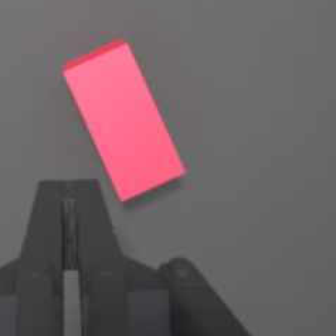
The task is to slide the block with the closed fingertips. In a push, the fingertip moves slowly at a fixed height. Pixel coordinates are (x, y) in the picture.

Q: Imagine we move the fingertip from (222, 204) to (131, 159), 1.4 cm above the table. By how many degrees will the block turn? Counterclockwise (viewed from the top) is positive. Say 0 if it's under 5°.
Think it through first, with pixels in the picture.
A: In the picture, it goes mostly left.
The center of mass is at (120, 115).
The push's line passes below the center of mass.
Pushing left, below the center of mass, turns it clockwise.
Answer: -20
